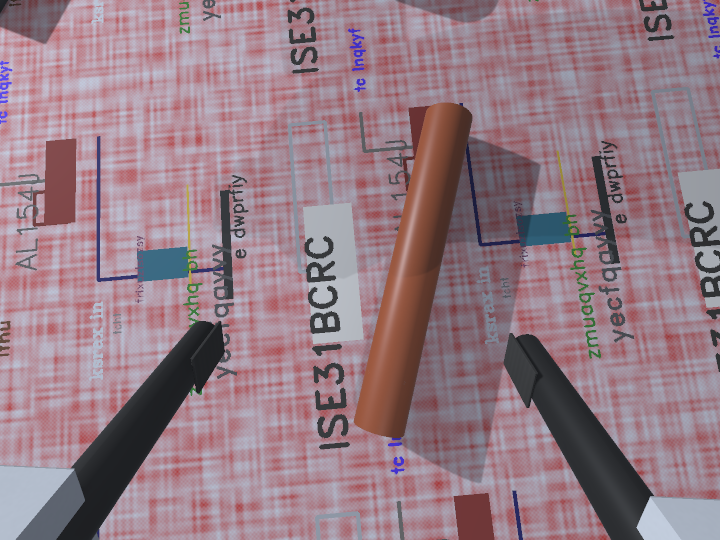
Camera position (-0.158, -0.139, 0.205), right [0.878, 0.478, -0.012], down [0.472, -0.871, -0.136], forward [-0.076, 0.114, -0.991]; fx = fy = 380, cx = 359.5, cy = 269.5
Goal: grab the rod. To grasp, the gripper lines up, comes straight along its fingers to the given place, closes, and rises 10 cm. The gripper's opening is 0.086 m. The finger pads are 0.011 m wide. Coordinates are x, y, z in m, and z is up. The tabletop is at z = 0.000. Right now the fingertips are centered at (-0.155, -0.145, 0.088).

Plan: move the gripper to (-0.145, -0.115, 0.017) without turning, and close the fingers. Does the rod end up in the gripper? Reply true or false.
true
